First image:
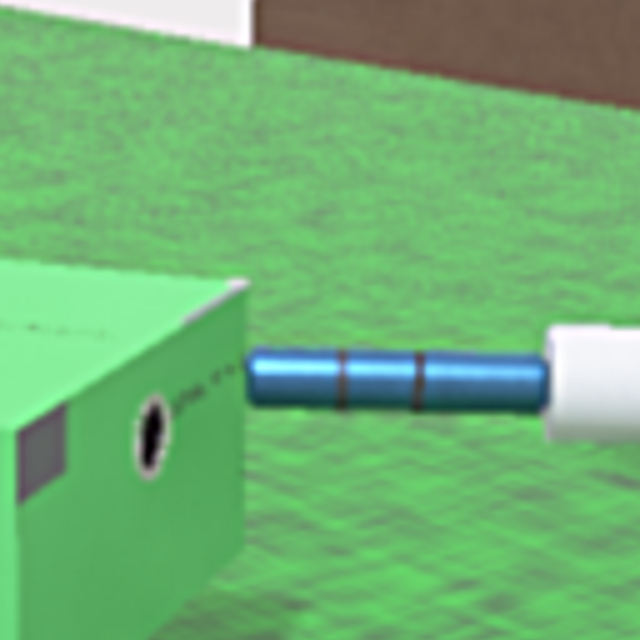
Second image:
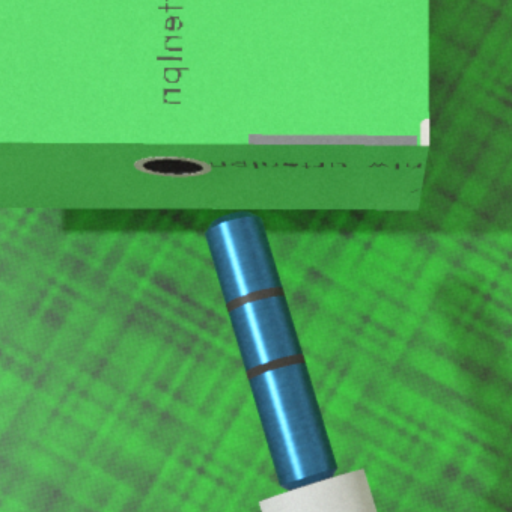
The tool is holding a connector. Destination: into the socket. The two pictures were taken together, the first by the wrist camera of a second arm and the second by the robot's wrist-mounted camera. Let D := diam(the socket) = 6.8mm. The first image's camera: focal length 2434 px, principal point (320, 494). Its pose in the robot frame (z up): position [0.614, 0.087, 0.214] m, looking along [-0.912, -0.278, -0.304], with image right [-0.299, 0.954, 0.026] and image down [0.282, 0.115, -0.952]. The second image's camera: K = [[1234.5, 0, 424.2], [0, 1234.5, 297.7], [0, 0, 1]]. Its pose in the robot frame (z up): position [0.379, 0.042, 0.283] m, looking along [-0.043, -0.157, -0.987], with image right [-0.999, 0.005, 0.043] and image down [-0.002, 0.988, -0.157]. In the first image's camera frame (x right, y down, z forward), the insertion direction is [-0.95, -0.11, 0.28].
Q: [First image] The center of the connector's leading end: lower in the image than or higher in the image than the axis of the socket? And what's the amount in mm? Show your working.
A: Tip at (245, 377), socket at (151, 436)
Gap along the axis ≈ 7.1 mm
Pushed straight in, it lands at (178, 370)
Its miss has a component of 68.8 px toward the top of the picture
Scale that way ≈ 10.14 px/mm
Offset = 68.8 / 10.14 = 6.8 mm
Final answer: 6.8 mm higher
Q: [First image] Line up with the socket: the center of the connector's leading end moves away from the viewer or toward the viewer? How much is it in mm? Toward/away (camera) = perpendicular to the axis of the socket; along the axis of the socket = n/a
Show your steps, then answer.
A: The first image: tip at (245, 377), socket at (151, 436)
The second image: tip at (231, 218), socket at (173, 166)
Let g be the gap along the axis, d the offset away from the first image's camera, and s the offset downward in the first image
s ≈ -6.8 mm
In the first image it looks 8.5 mm out along the axis: 0.94 g + 0.35 d + 0.01 s = 8.5
In the second image it looks 6.3 mm across the axis (right is positive): 0.99 d - 0.13 s = 6.3
Solving: g = 7.1 mm, d = 5.5 mm
Final answer: 5.5 mm toward
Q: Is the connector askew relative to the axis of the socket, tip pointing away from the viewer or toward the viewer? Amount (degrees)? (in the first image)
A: 17° toward
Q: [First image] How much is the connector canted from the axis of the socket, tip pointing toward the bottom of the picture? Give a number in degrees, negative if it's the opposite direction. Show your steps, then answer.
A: Tip at (245, 377)
30 mm back along its center line: (548, 385)
If it were straight, that would be at (542, 409)
The difference has a component of 26.9 px toward the top of the picture
At about 10.3 px/mm, that's 26.9 / 10.3 = 2.6 mm
Its back end leans asin(2.6 / 30) = 5° that way, so its tip points toward the bottom of the picture
Final answer: 5
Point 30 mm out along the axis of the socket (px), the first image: (449, 471)
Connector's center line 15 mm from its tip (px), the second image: (270, 350)
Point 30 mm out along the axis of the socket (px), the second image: (165, 433)
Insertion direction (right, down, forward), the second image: [-0.01, -0.99, 0.16]
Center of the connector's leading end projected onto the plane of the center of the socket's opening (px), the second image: (232, 155)
